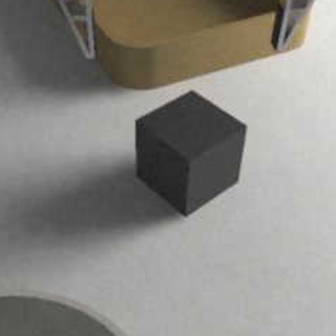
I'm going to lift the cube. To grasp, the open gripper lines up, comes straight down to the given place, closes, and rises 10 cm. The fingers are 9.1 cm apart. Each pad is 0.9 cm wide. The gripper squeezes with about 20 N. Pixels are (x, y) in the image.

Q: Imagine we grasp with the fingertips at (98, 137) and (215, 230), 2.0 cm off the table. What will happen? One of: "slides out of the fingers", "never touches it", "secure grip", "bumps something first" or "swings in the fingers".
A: never touches it
